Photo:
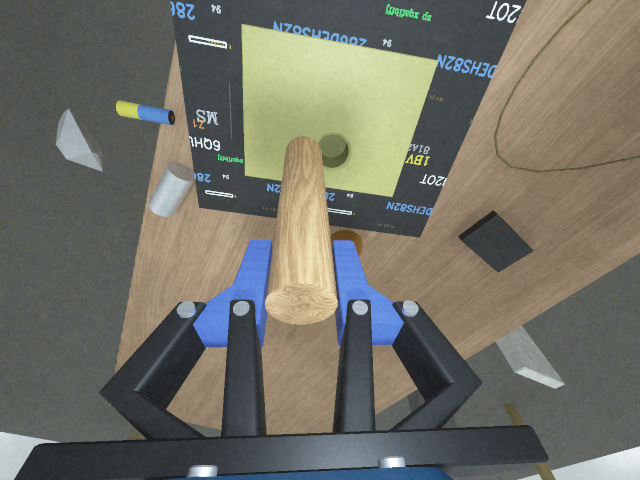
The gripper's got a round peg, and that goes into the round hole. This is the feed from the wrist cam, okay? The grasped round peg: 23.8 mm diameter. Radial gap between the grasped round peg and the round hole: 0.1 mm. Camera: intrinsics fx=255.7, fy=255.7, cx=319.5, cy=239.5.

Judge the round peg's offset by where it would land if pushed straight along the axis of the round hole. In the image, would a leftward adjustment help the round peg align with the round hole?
No
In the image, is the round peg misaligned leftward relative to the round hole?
Yes
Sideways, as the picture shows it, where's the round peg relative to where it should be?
Too far left
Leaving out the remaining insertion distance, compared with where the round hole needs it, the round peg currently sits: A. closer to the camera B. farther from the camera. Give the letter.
A
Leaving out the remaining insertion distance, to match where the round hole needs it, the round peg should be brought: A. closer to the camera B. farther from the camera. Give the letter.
B
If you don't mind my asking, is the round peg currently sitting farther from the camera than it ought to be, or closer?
closer
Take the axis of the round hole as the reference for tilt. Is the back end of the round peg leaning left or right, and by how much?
Right, 3.9°
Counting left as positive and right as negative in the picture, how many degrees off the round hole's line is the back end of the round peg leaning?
-3.9°
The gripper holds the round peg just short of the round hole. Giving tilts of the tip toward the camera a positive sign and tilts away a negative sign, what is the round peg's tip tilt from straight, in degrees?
+7.4°
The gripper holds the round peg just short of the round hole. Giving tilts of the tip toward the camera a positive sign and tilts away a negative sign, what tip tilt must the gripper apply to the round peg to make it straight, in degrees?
-7.4°
